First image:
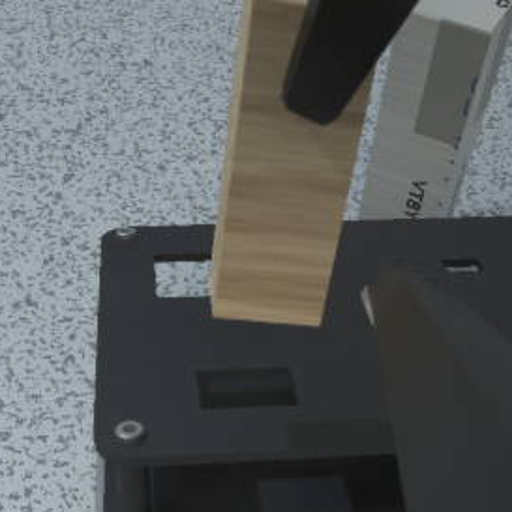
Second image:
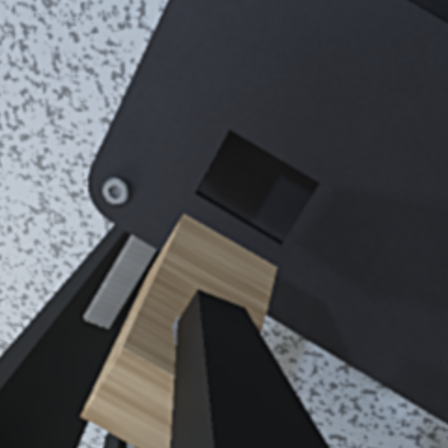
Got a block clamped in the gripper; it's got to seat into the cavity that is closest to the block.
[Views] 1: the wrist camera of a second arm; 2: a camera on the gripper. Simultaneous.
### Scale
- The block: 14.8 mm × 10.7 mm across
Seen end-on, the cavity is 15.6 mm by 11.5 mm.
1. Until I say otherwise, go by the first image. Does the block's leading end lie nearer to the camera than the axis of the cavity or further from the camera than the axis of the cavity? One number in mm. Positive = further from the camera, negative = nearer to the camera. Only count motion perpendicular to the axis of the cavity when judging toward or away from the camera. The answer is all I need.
-7
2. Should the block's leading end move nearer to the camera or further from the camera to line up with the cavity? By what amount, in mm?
further, 7 mm
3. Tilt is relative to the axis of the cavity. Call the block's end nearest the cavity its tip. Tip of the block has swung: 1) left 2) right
1
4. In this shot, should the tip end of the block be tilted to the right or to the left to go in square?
It should be tilted to the right.
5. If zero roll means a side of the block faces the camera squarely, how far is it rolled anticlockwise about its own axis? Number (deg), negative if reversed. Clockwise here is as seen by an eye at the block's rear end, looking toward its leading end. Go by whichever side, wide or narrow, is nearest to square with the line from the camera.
9.9
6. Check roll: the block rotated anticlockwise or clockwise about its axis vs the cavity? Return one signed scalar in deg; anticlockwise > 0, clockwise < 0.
-1.9
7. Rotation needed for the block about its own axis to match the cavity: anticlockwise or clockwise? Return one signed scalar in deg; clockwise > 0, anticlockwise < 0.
-1.9
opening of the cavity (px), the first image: x=246, y=387
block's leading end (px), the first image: x=262, y=304
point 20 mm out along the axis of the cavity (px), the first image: x=250, y=270
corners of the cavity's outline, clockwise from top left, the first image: x=195, y=370, x=288, y=366, x=300, y=404, x=201, y=409
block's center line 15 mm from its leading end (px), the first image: x=280, y=199
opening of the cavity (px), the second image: x=255, y=188
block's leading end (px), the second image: x=211, y=270
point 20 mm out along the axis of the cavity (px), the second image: x=224, y=232
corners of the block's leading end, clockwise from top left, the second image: x=184, y=213, x=277, y=266, x=238, y=324, x=148, y=273
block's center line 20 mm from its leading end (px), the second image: x=187, y=338
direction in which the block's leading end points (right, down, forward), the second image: [0.22, -0.52, 0.82]
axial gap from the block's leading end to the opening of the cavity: 18 mm
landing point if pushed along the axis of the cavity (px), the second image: x=240, y=228
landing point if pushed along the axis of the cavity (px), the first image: x=258, y=410
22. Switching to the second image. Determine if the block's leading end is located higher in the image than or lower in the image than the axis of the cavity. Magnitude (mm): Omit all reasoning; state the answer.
lower, 7 mm
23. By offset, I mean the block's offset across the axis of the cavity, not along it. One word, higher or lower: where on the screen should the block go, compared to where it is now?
higher
